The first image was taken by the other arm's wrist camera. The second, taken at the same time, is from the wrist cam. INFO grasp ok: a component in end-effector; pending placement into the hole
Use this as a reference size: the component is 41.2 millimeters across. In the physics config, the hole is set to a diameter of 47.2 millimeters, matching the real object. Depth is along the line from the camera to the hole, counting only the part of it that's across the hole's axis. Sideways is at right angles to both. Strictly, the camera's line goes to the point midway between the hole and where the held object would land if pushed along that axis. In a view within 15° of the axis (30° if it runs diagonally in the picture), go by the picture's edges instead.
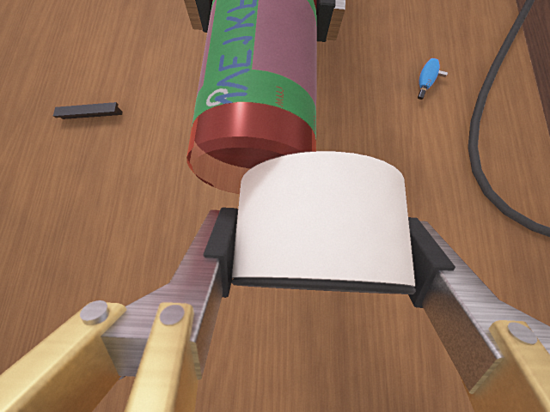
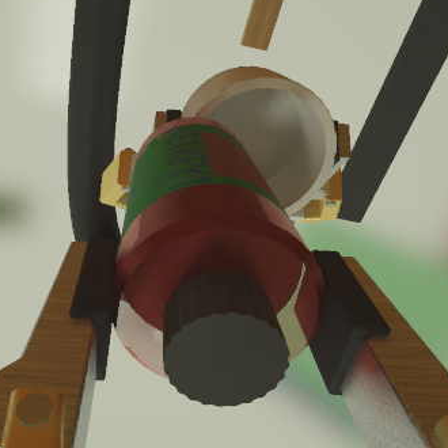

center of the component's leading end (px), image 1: (251, 176)
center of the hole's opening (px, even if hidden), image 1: (318, 189)
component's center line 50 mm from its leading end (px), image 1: (261, 56)
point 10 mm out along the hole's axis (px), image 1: (318, 163)
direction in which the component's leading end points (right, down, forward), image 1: [-0.05, 0.95, -0.30]
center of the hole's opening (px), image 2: (257, 157)
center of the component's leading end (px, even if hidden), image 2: (190, 172)
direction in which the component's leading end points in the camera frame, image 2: [0.05, -0.45, 0.89]
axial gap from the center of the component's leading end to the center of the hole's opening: 0.0002 m
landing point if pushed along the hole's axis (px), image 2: (190, 172)
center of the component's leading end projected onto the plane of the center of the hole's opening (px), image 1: (251, 177)

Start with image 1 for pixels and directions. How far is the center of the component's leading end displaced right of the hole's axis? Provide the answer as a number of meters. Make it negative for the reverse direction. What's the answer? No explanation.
-0.0227

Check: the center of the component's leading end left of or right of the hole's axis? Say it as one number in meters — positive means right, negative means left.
-0.0227

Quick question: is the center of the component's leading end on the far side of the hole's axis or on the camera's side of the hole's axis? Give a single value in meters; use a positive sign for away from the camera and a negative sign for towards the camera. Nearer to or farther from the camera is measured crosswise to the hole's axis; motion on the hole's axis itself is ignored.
-0.0086

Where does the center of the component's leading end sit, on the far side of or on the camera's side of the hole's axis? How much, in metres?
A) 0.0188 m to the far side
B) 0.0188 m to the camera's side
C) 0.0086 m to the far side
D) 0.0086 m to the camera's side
D
